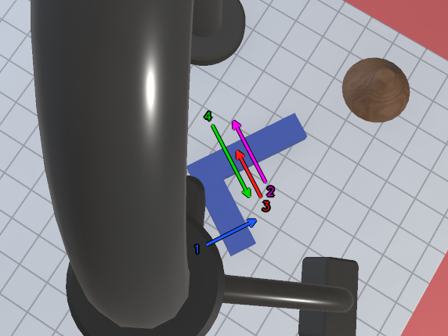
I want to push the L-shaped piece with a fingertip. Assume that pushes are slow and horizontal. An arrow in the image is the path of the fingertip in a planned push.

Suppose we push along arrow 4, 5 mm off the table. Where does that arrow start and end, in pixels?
From (212, 125) to (248, 196)

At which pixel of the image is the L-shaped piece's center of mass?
(239, 176)

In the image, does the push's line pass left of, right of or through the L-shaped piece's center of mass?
Through it

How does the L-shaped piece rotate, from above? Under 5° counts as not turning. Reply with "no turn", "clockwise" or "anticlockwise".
no turn
